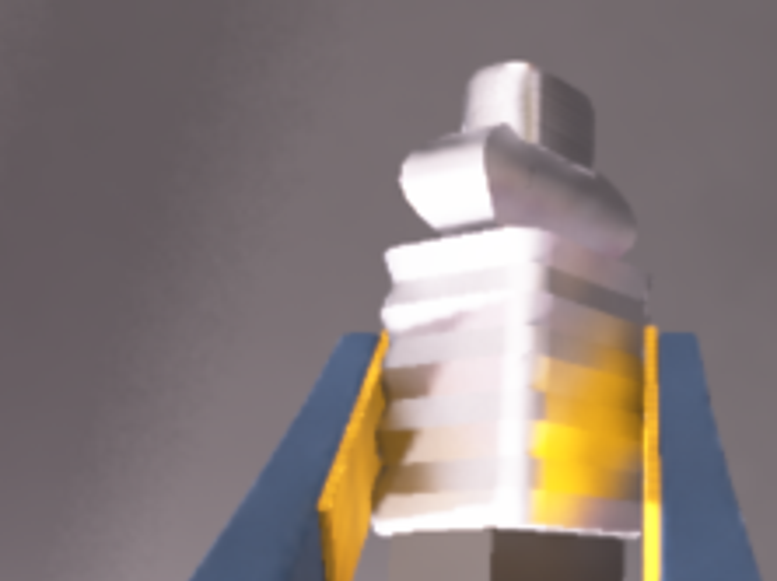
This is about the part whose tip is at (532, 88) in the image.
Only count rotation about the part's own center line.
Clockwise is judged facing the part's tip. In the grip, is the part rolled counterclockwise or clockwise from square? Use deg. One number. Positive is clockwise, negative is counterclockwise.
31
